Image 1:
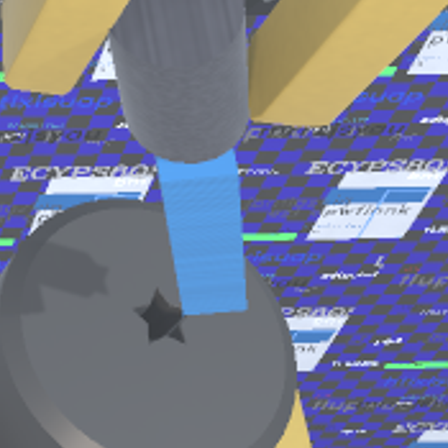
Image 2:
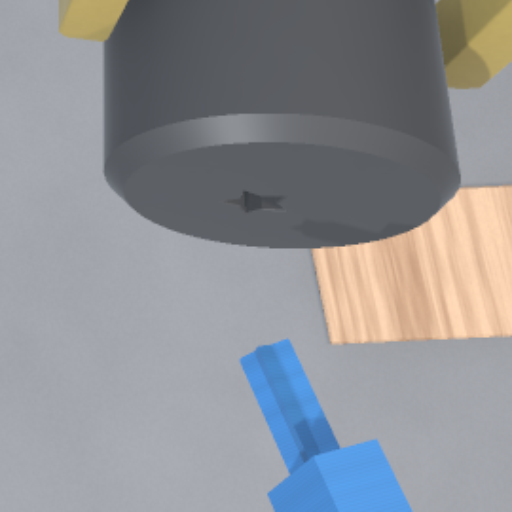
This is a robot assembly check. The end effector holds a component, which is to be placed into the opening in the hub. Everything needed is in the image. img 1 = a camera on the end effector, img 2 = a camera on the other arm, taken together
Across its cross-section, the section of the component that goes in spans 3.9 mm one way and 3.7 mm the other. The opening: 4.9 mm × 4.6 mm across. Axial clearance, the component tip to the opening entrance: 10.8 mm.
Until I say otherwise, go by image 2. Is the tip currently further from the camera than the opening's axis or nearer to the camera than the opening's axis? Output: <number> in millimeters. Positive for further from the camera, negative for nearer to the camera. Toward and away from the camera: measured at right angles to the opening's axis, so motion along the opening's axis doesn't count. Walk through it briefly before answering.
Image 2: tip at (266, 349), opening at (256, 203)
Image 1: tip at (206, 274), opening at (162, 318)
Let g be the gap along the axis, d the offset away from image 2's camera, and s the offset to the right in image 2
s ≈ 0.1 mm
In image 2 it looks 10.1 mm out along the axis: 0.94 g + 0.34 d = 10.1
In image 1 it looks 0.2 mm across the axis (right is positive): -0.91 d - 0.41 s = 0.2
Solving: g = 10.8 mm, d = -0.3 mm
Answer: -0.3
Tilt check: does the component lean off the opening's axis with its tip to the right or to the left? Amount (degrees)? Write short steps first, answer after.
Tip at (266, 349)
10 mm back along its center line: (333, 497)
If it were straight, that would be at (275, 502)
The difference has a component of 59.2 px to the right
At about 16.0 px/mm, that's 59.2 / 16.0 = 3.7 mm
Its back end leans asin(3.7 / 10) = 22° that way, so its tip points to the left
Answer: Left, 22°
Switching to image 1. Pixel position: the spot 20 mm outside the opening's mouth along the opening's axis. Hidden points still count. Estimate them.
(245, 228)
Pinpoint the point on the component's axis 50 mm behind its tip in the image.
(178, 48)
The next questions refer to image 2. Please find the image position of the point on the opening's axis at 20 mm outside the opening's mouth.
(274, 490)
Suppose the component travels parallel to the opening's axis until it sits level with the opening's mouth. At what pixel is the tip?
(256, 202)
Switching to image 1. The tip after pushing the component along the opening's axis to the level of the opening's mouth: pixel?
(163, 320)
